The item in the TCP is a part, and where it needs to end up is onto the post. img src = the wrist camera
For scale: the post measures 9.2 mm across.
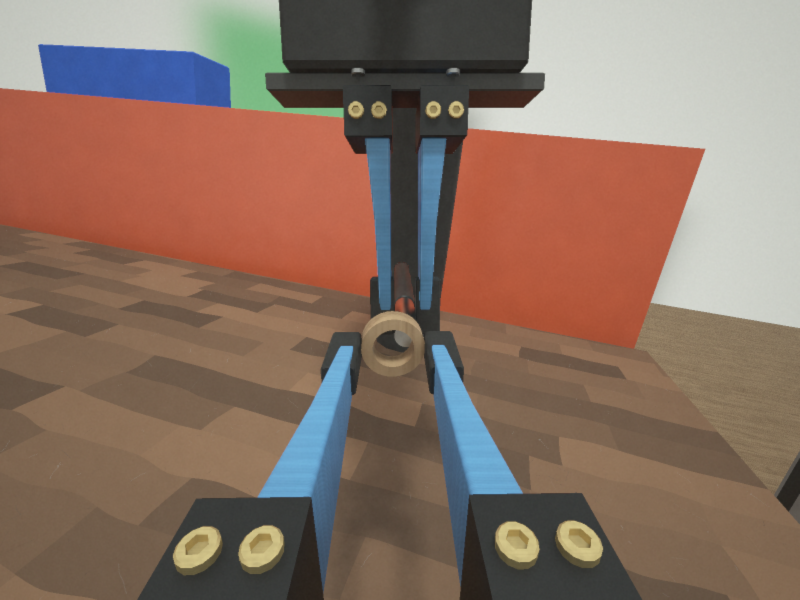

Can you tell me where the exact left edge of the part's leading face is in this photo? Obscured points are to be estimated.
(361, 340)
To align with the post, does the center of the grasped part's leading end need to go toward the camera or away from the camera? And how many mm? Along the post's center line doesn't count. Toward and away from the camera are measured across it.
toward, 0.6 mm
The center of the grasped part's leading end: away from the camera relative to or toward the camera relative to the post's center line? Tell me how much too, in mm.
away, 0.6 mm
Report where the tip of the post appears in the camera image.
(406, 335)
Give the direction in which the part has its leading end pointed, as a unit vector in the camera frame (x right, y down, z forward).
[-0.08, -0.35, 0.93]
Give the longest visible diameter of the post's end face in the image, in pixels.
24 px
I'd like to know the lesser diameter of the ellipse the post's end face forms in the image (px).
23 px
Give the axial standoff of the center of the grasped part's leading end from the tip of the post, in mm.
1.3 mm
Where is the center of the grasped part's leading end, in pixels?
(392, 338)
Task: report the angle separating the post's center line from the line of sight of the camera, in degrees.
21.2°
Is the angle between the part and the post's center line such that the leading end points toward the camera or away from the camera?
toward
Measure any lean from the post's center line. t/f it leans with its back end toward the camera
false
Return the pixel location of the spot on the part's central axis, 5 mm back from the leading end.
(392, 345)
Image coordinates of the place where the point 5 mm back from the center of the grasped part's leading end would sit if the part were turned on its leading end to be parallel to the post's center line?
(391, 344)
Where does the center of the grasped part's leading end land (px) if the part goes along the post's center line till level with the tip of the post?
(392, 337)
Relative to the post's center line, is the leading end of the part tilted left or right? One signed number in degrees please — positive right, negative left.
-3.9
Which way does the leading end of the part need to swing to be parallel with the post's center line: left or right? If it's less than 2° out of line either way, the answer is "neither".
right
